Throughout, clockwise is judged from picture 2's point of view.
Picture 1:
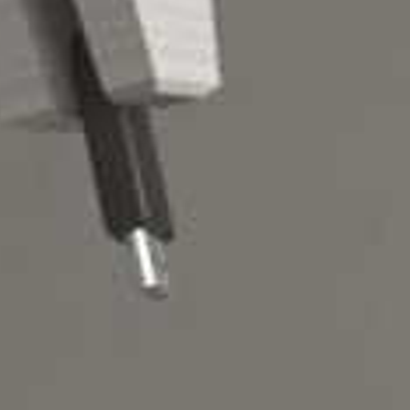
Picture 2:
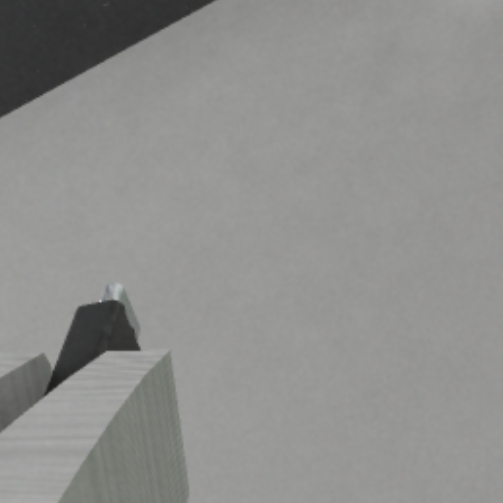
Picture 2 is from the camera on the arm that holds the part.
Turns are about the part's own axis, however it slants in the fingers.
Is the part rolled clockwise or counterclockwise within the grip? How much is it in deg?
9 degrees counterclockwise
